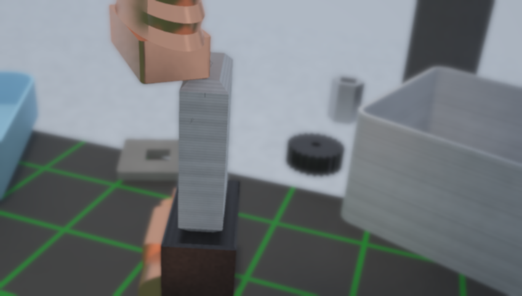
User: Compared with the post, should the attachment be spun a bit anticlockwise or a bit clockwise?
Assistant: clockwise
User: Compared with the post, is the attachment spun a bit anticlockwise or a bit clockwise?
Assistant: anticlockwise
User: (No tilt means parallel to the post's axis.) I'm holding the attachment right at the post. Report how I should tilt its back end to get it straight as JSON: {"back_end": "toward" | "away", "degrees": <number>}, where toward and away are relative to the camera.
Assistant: {"back_end": "away", "degrees": 2}
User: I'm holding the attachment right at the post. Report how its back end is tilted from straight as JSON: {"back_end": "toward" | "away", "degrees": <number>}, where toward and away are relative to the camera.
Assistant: {"back_end": "toward", "degrees": 2}
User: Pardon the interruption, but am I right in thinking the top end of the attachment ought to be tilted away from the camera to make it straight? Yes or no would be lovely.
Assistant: Yes
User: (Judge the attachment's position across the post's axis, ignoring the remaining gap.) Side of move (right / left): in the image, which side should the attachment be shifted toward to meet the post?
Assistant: Right
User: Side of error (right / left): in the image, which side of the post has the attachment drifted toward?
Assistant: Left
